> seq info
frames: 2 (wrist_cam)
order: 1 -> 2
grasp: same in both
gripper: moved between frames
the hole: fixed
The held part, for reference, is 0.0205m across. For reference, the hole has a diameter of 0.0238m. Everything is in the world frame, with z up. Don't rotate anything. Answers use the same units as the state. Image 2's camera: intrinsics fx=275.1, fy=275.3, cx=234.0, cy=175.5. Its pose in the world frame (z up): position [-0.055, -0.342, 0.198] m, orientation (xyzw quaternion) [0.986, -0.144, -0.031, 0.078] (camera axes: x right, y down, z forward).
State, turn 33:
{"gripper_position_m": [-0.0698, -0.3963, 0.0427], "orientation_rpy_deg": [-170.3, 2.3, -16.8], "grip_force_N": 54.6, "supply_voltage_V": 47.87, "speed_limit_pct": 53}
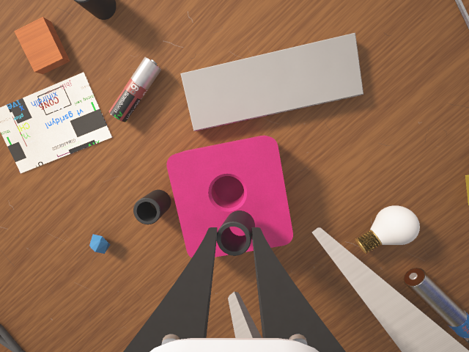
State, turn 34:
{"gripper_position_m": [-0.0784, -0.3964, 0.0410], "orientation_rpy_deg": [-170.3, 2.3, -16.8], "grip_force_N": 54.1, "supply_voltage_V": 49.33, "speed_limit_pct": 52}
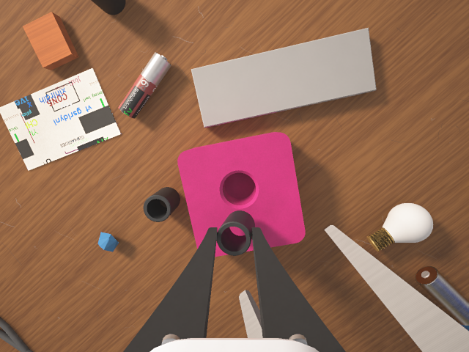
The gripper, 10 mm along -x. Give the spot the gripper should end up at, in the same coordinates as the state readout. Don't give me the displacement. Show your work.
Now at [-0.0784, -0.3964, 0.0410]
Move by [-0.0100, 0.0000, 0.0000]
x: -0.0784 - 0.0100 = -0.0884
y: -0.3964 + 0.0000 = -0.3964
z: 0.0410 + 0.0000 = 0.0410
=> [-0.0884, -0.3964, 0.0410]
